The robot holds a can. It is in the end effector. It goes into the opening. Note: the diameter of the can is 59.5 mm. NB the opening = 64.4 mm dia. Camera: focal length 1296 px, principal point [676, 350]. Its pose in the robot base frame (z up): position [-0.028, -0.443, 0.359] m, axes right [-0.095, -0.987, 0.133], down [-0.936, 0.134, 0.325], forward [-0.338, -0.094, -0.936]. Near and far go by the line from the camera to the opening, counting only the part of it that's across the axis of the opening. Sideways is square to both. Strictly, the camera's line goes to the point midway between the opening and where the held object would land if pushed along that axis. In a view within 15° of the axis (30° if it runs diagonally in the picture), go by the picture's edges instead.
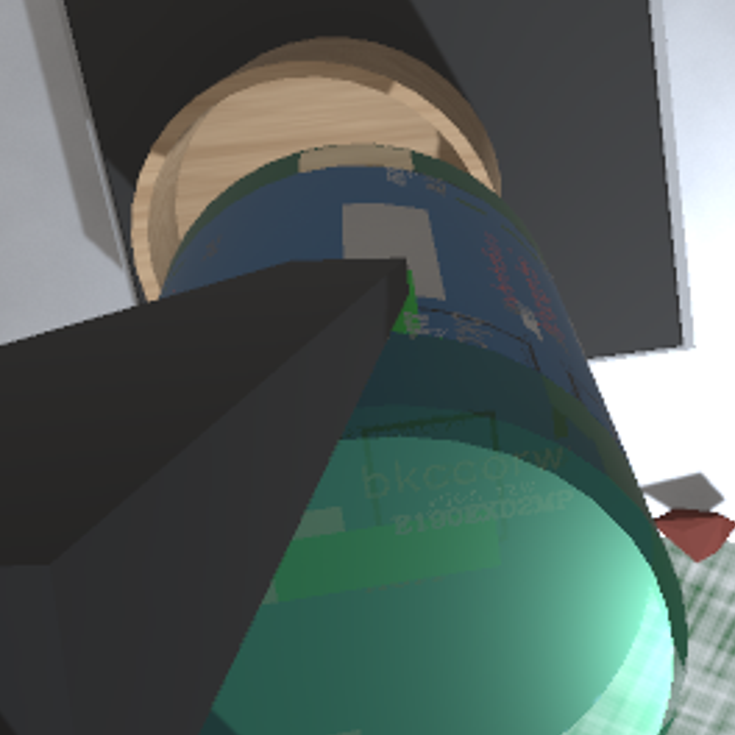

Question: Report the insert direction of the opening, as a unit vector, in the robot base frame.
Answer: [0.00, 0.00, -1.00]
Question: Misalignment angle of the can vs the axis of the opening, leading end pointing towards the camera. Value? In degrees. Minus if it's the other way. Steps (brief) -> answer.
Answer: Leading end at [365, 327]
50 mm back along its center line: [373, 484]
If it were straight, that would be at [326, 455]
The difference has a component of 14.0 px further from the camera
At about 7.66 px/mm, that's 14.0 / 7.66 = 1.8 mm
Its rear end leans asin(1.8 / 50) = 2° that way, so its leading end points nearer to the camera
Final answer: 2
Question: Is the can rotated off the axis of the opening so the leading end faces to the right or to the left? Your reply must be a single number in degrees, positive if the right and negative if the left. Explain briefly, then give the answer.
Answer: Leading end at [365, 327]
50 mm back along its center line: [373, 484]
If it were straight, that would be at [326, 455]
The difference has a component of 54.7 px to the right
At about 8.45 px/mm, that's 54.7 / 8.45 = 6.5 mm
Its rear end leans asin(6.5 / 50) = 7° that way, so its leading end points to the left
Final answer: -7
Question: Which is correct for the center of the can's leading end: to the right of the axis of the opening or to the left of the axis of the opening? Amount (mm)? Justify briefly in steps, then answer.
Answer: Leading end at [365, 327], opening at [321, 244]
Gap along the axis ≈ 54.8 mm
Pushed straight in, it lands at [390, 240]
Its miss has a component of 63.1 px to the right
Scale that way ≈ 5.3 px/mm
Offset = 63.1 / 5.3 = 11.9 mm
Final answer: right, 11.9 mm
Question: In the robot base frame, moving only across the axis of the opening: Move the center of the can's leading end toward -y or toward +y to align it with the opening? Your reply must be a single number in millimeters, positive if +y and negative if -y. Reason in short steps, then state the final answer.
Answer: Move to the right ≈ -11.9 mm, along [-0.51, -0.86, 0.00]
Move further from the camera ≈ 5.9 mm, along [-0.86, 0.51, 0.00]
y: -11.9 × -0.86 + 5.9 × 0.51 = 13.2 mm
Final answer: 13.2
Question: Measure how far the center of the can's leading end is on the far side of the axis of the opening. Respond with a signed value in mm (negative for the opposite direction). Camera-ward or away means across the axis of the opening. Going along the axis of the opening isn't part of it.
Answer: -5.9
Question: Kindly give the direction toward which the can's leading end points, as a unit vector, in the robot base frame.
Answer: [0.10, 0.09, -0.99]
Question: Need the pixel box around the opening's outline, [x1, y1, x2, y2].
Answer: [148, 77, 488, 398]
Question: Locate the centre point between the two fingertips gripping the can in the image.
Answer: [376, 567]
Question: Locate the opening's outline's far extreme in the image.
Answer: [265, 388]
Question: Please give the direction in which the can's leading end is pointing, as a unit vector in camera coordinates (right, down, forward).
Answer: [-0.23, -0.40, 0.89]
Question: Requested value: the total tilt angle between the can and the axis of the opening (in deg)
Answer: 8 degrees
